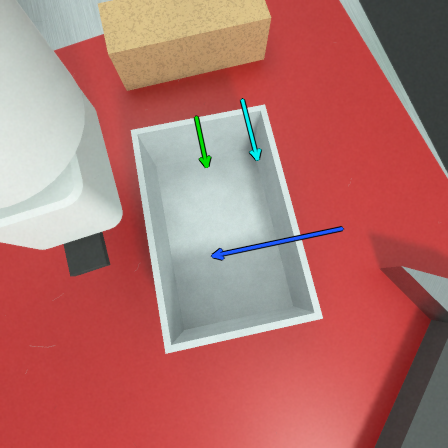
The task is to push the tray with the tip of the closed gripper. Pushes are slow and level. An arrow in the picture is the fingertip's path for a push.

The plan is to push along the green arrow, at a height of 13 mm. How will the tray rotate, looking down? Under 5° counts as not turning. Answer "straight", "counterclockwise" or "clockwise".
straight
